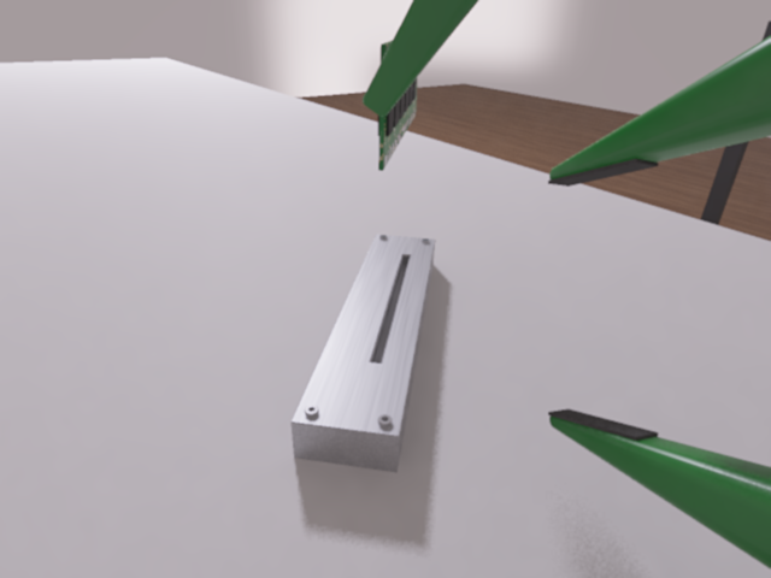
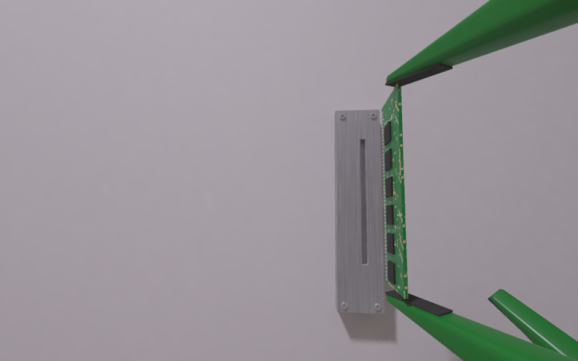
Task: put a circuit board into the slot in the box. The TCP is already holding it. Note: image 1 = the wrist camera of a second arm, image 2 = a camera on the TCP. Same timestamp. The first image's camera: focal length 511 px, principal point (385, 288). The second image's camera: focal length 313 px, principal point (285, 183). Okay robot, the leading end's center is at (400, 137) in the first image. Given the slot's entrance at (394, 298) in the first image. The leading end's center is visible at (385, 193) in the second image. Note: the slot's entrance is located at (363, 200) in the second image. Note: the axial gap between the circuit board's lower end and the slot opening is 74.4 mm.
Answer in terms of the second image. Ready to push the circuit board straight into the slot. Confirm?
Yes. It's lined up and straight, so guide it straight in.
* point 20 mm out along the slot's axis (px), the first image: (395, 260)
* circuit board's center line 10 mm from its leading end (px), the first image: (401, 111)
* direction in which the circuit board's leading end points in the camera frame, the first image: [-0.02, 0.87, 0.48]
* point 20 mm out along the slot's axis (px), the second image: (368, 198)
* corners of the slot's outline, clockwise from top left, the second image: (360, 140), (365, 140), (367, 263), (362, 263)
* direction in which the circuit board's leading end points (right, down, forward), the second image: [0.10, 0.12, 0.99]
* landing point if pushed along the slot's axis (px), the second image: (364, 201)
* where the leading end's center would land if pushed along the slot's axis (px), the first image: (394, 299)
